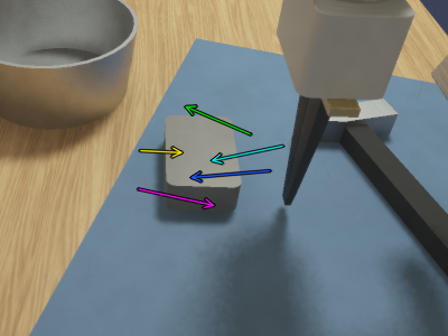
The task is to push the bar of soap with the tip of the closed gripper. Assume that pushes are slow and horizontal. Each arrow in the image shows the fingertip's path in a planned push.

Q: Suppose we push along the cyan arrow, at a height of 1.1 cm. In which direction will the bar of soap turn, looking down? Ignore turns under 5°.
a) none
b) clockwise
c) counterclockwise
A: a
